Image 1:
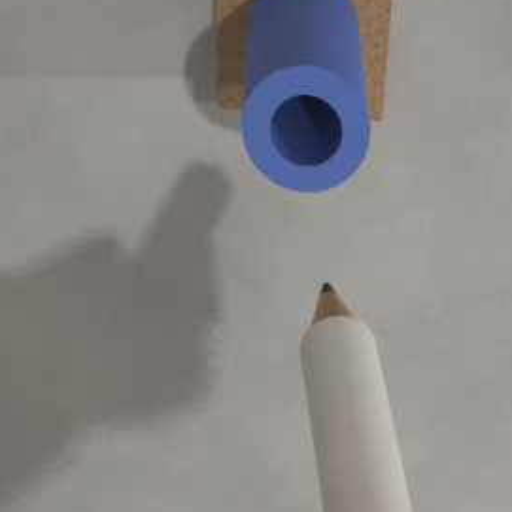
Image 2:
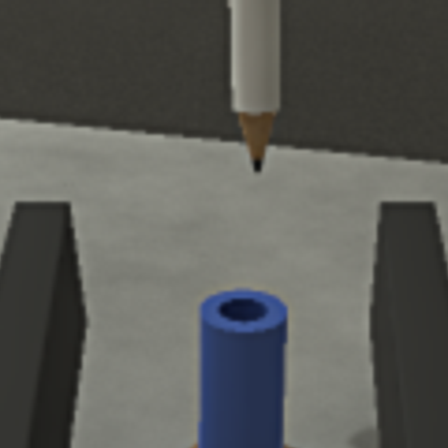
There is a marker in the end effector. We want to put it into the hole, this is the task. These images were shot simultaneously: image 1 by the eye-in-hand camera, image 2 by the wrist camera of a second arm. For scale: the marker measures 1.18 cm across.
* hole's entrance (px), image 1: (306, 131)
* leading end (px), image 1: (326, 285)
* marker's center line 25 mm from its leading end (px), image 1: (343, 381)
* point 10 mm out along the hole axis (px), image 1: (306, 156)
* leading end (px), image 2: (257, 173)
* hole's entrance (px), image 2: (243, 310)
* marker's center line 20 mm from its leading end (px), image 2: (256, 95)
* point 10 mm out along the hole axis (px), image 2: (244, 274)
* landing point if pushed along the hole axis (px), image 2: (255, 290)
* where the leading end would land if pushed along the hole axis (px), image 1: (322, 192)

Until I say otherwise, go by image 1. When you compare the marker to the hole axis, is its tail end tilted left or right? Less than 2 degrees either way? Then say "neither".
right

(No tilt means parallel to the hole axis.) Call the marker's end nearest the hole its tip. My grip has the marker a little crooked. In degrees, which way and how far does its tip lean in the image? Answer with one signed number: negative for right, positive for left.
4.6°

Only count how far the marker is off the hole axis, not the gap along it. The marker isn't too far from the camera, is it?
Yes, it is.

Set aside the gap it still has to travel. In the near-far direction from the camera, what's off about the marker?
It's too far from the camera.

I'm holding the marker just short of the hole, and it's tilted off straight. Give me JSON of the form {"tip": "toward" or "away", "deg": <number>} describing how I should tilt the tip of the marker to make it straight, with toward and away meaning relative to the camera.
{"tip": "away", "deg": 4.2}

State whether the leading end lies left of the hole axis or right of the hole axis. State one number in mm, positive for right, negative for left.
3

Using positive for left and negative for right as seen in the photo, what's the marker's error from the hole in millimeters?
-3 mm
